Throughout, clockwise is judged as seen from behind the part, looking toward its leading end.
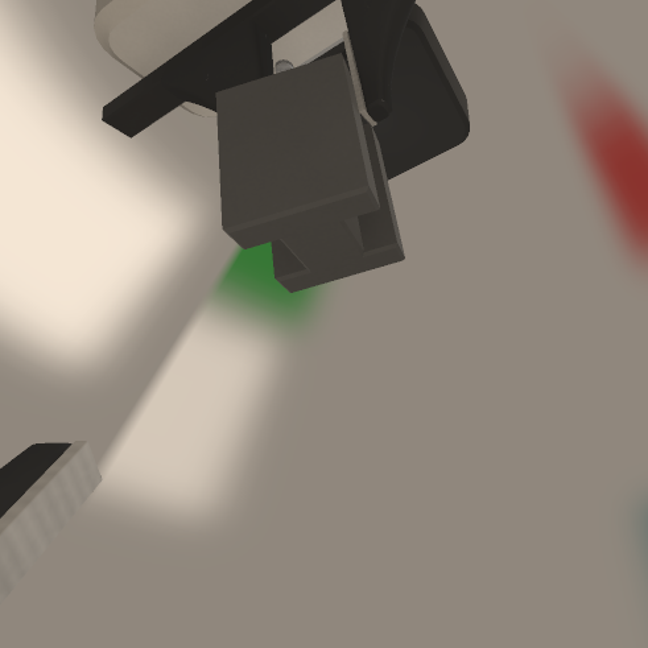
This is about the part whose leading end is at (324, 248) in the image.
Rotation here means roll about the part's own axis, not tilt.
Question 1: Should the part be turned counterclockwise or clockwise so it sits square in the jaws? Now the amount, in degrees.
16° clockwise
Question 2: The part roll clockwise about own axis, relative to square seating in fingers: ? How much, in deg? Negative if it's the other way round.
-16
